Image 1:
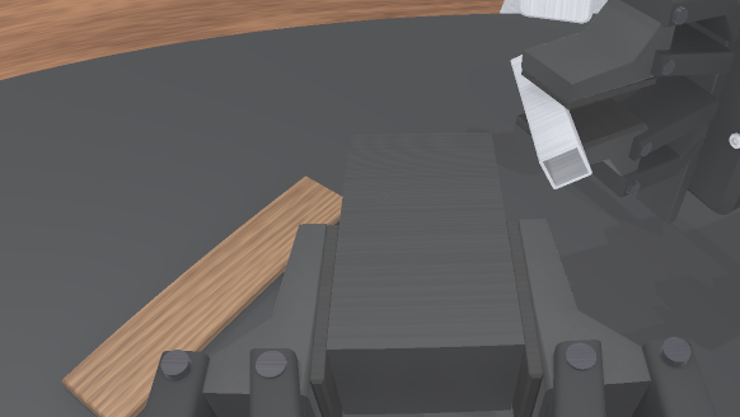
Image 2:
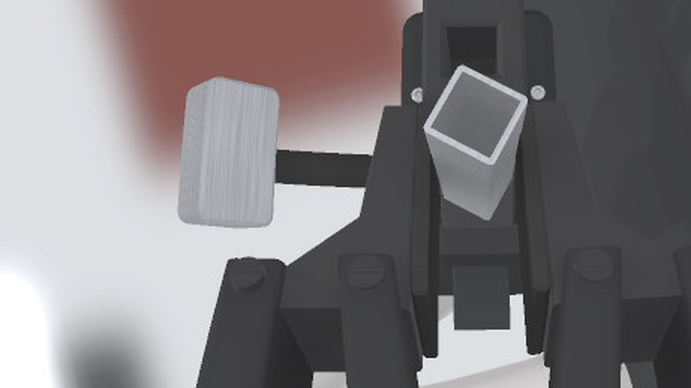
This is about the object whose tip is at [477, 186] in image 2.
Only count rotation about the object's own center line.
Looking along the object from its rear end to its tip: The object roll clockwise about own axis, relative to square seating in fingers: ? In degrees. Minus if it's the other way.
30
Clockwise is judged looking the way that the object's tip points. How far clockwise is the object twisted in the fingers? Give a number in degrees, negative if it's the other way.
30
